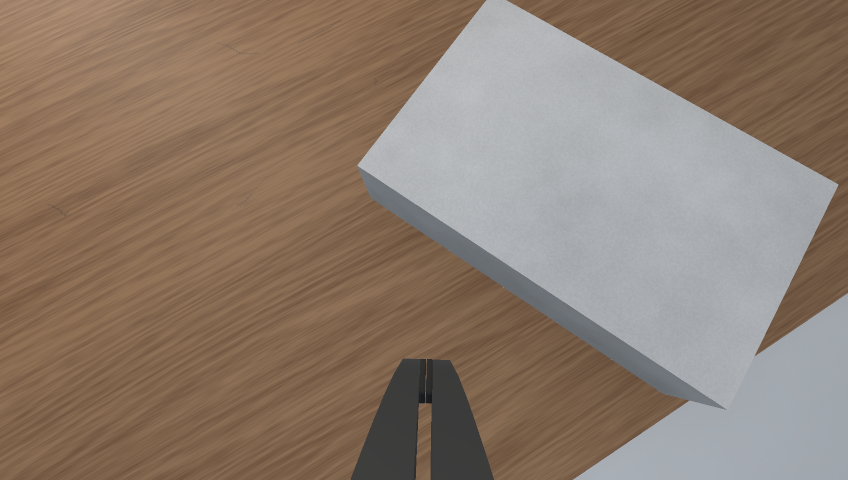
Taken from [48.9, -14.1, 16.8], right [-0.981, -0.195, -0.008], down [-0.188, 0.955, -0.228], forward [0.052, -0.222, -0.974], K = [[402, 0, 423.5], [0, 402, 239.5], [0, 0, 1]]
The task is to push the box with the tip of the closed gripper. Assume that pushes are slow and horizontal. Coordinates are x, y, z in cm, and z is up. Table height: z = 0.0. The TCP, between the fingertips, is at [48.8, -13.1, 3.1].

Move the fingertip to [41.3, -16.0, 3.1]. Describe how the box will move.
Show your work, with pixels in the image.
The push goes from [426, 363] to [664, 321].
In the image, it goes mostly right.
The center of mass is at [577, 192]. Projected to the push's height, it's at [590, 179].
The push's line passes below the center of mass.
Pushing right, below the center of mass, turns it counterclockwise.
Answer: It slides, and turns counterclockwise by about 15° (seen from above).

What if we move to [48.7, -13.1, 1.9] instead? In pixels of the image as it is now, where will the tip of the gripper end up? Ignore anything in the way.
[427, 361]

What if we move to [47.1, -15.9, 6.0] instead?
[506, 277]

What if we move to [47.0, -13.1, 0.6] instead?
[471, 368]

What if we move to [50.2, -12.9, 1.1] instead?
[389, 357]

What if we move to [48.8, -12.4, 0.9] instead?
[422, 378]
